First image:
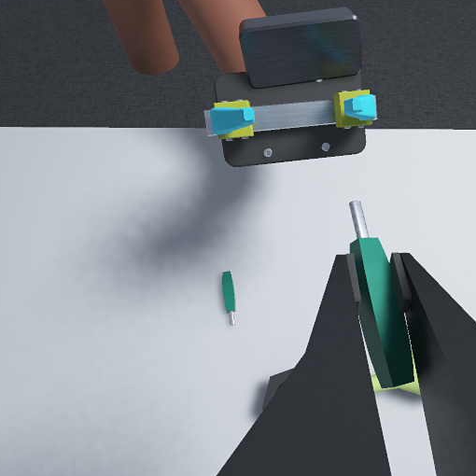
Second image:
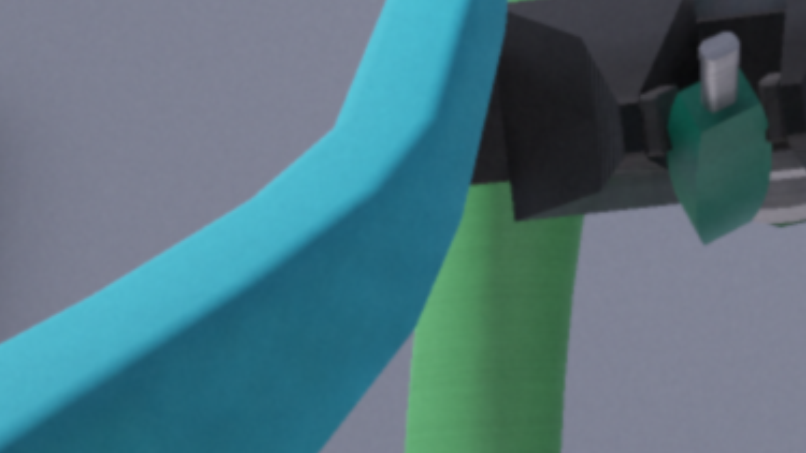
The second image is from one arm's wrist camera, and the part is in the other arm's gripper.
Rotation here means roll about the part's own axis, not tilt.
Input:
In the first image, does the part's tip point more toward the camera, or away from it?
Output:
Away
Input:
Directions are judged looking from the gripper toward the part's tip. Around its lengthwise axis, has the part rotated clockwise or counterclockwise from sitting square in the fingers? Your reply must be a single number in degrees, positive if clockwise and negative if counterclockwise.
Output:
+24.6
